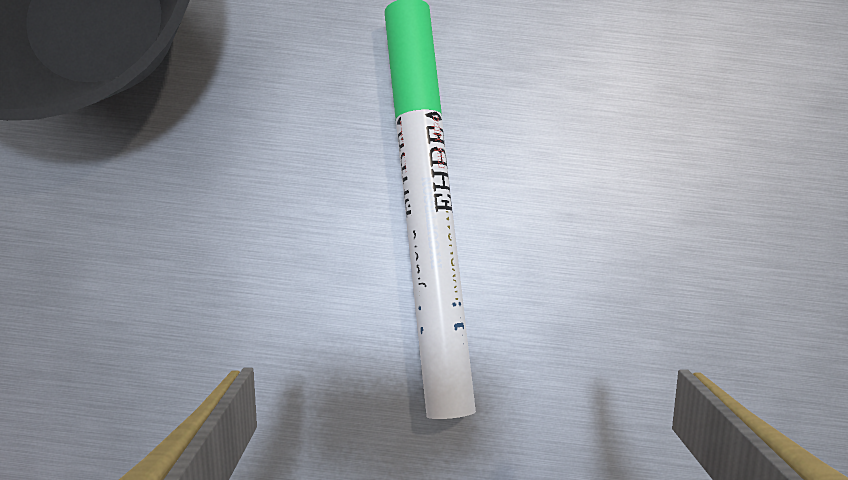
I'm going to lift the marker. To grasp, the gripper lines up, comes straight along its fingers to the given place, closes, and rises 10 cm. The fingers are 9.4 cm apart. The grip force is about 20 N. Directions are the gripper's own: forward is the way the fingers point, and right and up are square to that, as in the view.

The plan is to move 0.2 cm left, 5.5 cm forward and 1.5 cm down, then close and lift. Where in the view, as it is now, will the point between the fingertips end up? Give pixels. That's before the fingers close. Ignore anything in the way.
[445, 359]

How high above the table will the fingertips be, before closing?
1.0 cm

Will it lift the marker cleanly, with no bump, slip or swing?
Yes
